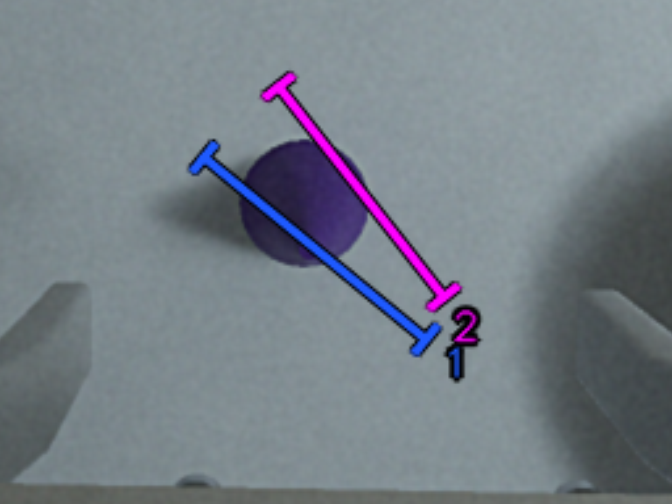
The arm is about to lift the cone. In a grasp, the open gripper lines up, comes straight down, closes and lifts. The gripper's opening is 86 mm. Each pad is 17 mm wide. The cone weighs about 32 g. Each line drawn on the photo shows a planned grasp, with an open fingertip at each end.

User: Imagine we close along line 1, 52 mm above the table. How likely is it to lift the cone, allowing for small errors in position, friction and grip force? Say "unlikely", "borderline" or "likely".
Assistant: likely
